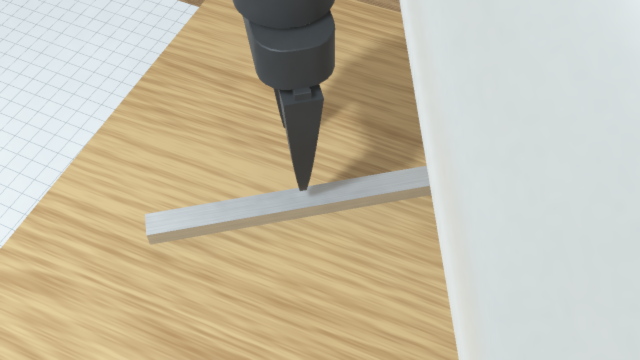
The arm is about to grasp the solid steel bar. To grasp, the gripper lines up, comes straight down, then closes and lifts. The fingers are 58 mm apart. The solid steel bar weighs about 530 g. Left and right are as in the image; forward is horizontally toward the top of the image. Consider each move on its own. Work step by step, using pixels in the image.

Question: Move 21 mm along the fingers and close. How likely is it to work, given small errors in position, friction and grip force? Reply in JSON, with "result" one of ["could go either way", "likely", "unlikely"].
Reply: Open fingertips: (288, 145) and (302, 202)
Their height above the table: 5 mm
Way in: a finger hits the solid steel bar at (304, 195).
Answer: {"result": "unlikely"}

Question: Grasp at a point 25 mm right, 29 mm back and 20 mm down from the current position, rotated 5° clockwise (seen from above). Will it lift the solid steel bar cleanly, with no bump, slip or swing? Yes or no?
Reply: Open fingertips: (321, 171) and (332, 233)
Their height above the table: 6 mm
Way in: clear.
The fingers overlap it by 7 mm from their tips.
Width at the pads: 19 mm
Once gripped, the pads press on it about 5° from head-on.
Weight: about 530 g
Center of mass: (327, 198), 1 mm horizontally from the middle of where it's gripped
The pads can hold that.
Answer: Yes

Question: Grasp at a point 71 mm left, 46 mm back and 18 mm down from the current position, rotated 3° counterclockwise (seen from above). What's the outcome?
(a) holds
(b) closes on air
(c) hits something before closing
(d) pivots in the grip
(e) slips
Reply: Open fingertips: (192, 190) and (205, 252)
Their height above the table: 7 mm
Way in: clear.
The fingers overlap it by 6 mm from their tips.
Width at the pads: 18 mm
Once gripped, the pads press on it head-on.
Weight: about 530 g
Center of mass: (327, 198), 99 mm horizontally from the middle of where it's gripped
That's more twist than the pads can resist.
Answer: d
